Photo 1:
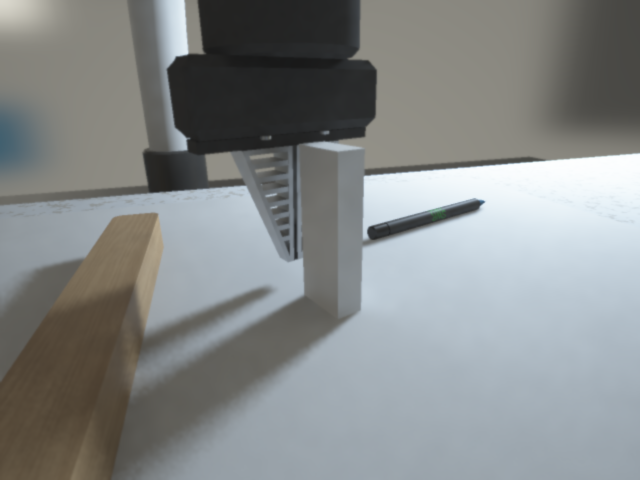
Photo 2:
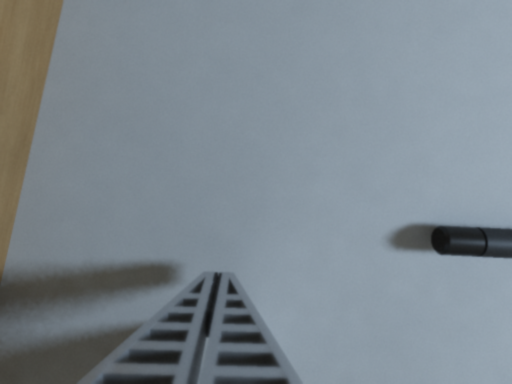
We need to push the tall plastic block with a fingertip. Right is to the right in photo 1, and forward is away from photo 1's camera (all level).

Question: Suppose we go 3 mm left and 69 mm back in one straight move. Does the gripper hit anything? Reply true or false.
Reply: true
